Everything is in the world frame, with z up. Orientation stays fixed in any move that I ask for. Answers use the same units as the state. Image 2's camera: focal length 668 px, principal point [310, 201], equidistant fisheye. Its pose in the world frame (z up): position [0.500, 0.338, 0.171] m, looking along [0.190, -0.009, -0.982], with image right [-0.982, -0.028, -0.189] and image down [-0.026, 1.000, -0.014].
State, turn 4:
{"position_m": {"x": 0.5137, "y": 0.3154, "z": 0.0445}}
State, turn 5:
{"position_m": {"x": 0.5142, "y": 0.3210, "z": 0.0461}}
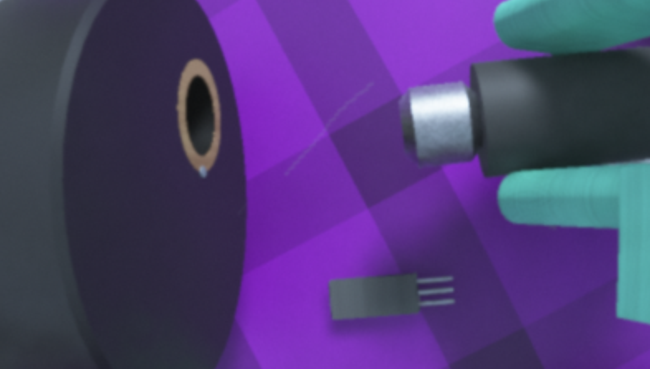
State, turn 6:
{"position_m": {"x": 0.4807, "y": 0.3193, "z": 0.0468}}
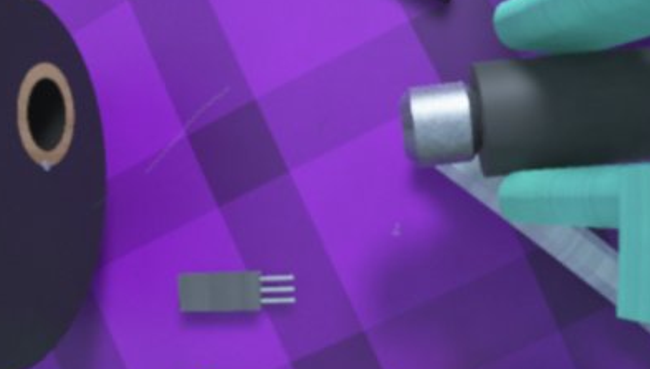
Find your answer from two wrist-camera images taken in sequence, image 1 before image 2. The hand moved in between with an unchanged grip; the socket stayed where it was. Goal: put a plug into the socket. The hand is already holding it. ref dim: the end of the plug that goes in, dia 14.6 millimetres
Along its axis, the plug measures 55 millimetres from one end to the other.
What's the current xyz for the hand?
{"x": 0.4807, "y": 0.3193, "z": 0.0468}
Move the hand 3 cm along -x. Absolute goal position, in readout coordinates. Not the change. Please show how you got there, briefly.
Now at {"x": 0.4807, "y": 0.3193, "z": 0.0468}
Move by {"x": -0.0300, "y": 0.0000, "z": 0.0000}
x: 0.4807 - 0.0300 = 0.4507
y: 0.3193 + 0.0000 = 0.3193
z: 0.0468 + 0.0000 = 0.0468
Answer: {"x": 0.4507, "y": 0.3193, "z": 0.0468}
